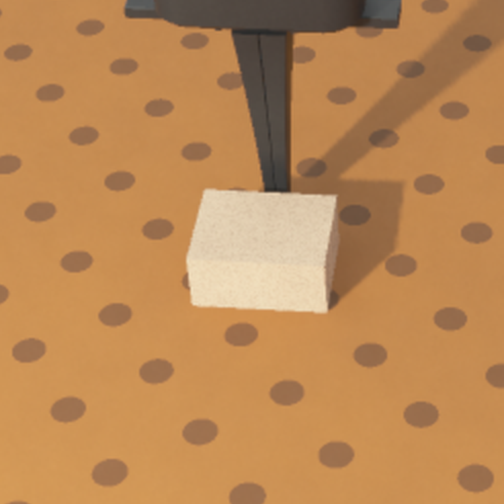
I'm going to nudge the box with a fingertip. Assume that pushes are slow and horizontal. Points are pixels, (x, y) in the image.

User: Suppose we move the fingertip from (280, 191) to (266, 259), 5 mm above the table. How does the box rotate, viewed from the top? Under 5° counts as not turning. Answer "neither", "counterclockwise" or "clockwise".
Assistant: neither
